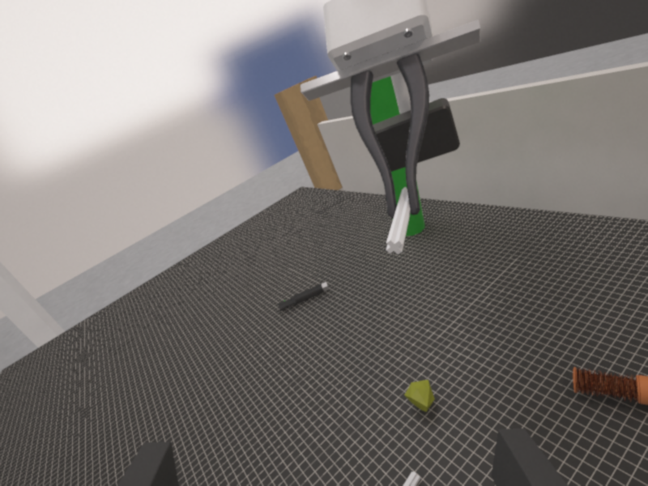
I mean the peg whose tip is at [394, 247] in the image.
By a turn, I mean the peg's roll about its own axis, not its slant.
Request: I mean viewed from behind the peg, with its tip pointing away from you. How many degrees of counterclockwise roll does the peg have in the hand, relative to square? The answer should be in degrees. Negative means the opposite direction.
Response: -29

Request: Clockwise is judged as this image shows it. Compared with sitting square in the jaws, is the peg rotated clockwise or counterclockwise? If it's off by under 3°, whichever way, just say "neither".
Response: Counterclockwise

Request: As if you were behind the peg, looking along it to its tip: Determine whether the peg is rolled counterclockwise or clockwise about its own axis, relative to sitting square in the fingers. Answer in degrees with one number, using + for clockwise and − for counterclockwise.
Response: 29

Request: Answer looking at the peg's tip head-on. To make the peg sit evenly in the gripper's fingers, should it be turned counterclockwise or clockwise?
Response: Clockwise
